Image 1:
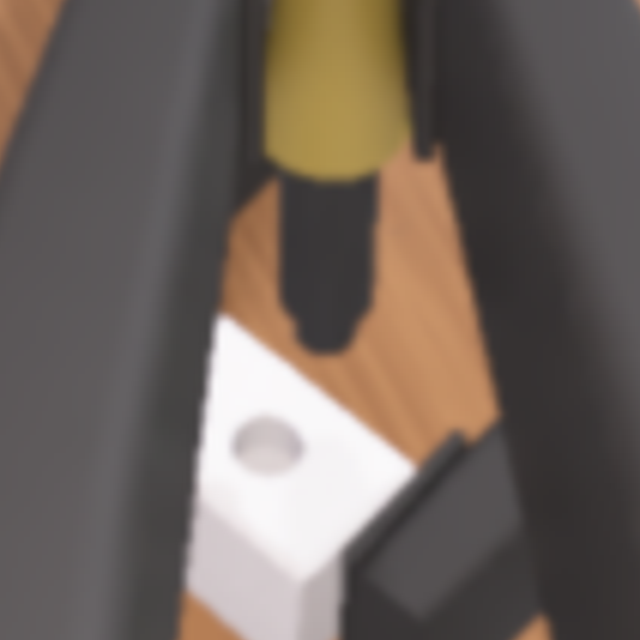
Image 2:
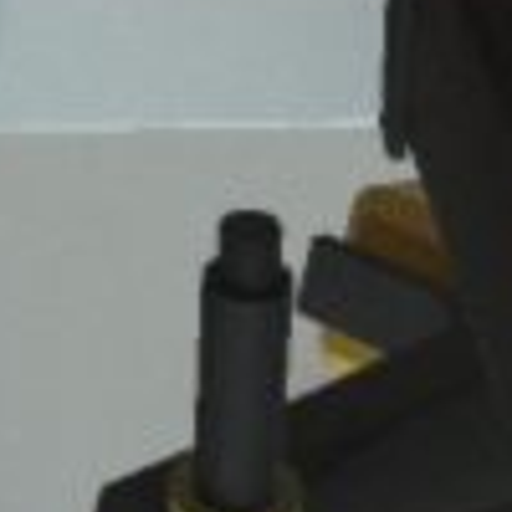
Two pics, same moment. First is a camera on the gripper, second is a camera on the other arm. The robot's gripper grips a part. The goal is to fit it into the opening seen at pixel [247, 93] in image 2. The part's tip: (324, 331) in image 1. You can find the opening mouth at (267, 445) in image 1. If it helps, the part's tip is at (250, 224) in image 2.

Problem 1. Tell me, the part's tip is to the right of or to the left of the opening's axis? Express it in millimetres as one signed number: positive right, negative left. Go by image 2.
+0.5

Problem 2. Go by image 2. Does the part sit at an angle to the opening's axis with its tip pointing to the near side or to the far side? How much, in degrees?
near side, 1°

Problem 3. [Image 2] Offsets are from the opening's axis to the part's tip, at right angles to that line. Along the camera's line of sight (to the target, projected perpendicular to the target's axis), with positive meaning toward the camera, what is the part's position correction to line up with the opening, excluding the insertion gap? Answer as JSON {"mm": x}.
{"mm": -7.3}

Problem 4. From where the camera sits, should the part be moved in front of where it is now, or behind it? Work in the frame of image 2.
behind
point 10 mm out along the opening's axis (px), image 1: (272, 380)
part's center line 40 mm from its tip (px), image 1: (334, 26)
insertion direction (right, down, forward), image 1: [-0.04, 0.75, 0.66]
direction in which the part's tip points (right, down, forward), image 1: [0.00, 0.75, 0.66]
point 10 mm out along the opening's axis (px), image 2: (245, 188)
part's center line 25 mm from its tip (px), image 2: (237, 451)
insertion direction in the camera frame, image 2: [0.00, -0.95, -0.32]
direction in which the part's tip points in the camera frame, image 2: [0.03, -0.94, -0.34]
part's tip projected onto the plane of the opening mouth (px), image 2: (253, 128)
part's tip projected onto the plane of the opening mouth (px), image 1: (318, 395)

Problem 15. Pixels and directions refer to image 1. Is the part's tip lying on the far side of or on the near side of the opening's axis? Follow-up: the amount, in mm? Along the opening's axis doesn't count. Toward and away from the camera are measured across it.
far side, 5.9 mm

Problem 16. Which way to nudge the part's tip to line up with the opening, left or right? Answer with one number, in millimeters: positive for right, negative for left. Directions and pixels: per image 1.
-4.3

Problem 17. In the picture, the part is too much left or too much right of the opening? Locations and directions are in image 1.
Too much right
